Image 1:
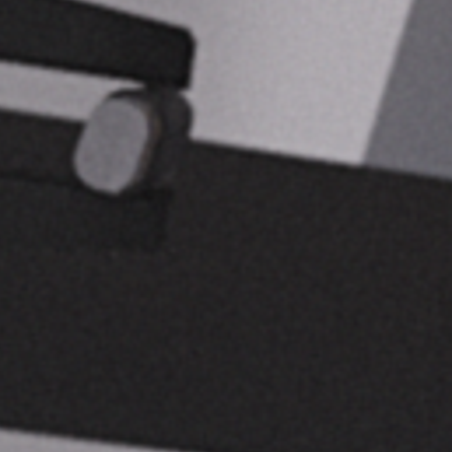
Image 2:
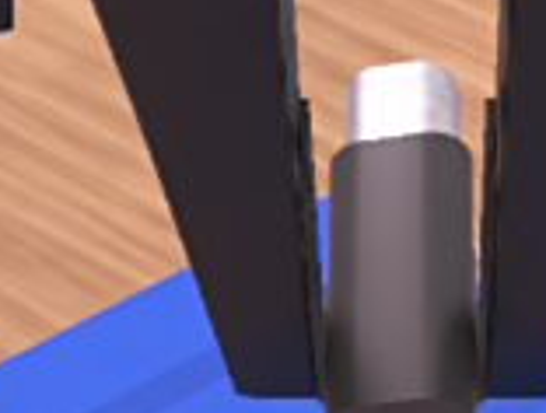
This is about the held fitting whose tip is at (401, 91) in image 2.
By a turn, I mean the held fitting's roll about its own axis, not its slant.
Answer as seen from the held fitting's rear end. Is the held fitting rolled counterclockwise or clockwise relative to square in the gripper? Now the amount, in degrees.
counterclockwise, 12°
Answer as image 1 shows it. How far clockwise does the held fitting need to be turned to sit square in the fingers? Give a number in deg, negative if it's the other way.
-12
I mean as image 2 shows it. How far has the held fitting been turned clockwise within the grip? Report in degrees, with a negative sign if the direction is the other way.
-12
